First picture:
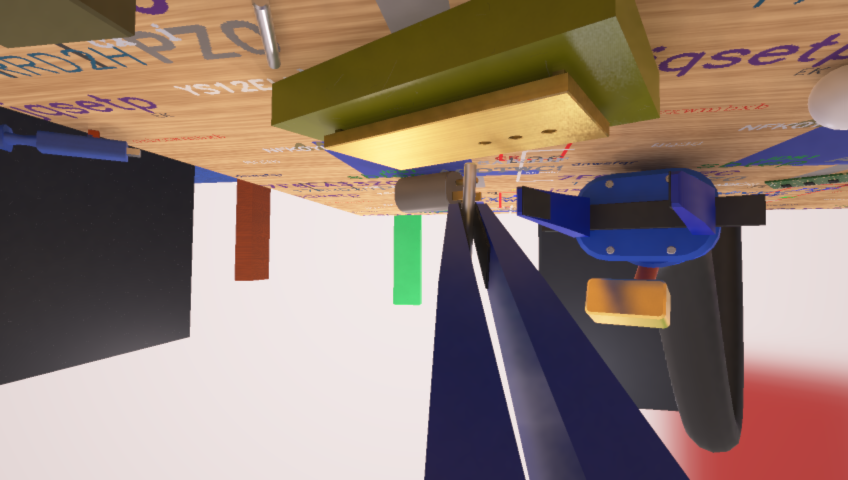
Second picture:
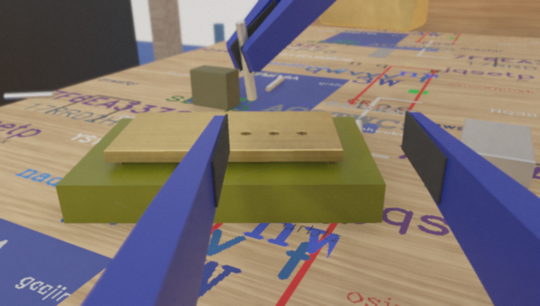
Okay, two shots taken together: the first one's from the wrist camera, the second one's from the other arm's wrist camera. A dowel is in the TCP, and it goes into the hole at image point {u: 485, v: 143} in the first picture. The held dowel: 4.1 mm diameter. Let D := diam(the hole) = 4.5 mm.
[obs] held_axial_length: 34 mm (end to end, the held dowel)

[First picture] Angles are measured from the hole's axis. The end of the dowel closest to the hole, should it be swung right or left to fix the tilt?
It should be swung left.
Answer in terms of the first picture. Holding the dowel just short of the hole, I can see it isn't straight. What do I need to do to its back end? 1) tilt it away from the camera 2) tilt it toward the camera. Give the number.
2
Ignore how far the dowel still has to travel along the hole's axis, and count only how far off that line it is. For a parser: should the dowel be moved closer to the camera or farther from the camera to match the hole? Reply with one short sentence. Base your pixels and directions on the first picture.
It should be moved farther from the camera.
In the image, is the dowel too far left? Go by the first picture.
Yes
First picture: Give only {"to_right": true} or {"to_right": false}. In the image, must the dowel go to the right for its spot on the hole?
{"to_right": true}
